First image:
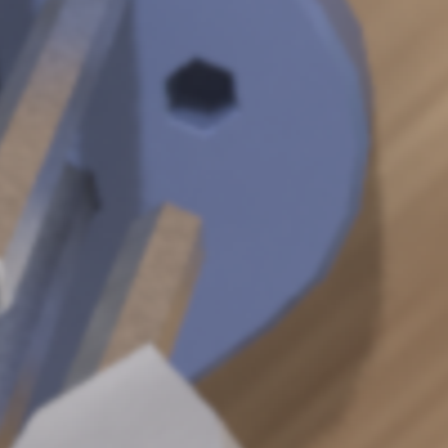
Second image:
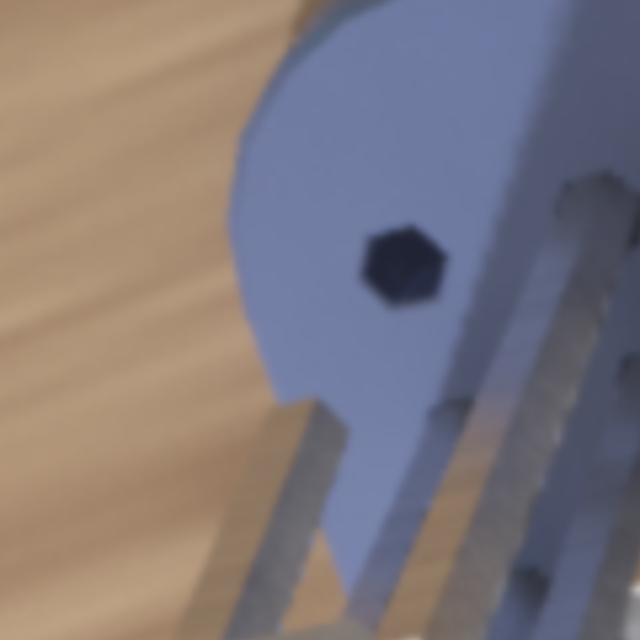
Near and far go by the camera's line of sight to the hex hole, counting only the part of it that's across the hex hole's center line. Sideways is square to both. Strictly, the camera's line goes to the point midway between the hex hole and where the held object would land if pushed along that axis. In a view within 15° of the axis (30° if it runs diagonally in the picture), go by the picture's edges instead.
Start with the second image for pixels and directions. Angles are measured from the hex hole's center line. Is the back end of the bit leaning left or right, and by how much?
Right, 3°

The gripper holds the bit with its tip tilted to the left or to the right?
The tip is tilted to the left.

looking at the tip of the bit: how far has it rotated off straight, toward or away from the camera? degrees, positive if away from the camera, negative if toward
+3°
